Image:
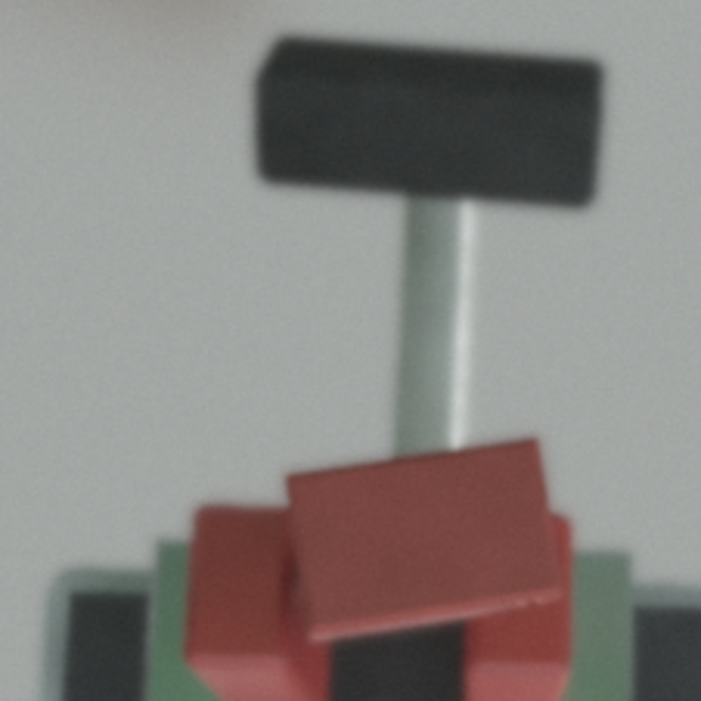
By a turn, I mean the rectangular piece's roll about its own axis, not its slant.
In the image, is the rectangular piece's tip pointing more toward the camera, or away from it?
toward

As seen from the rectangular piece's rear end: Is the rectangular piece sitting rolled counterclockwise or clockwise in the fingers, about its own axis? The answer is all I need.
clockwise

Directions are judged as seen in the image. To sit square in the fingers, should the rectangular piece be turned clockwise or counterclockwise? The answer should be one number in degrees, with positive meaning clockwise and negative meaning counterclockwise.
10.7

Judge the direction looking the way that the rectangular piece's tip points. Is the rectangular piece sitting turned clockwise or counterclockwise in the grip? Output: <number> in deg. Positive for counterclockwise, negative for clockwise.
-10.7
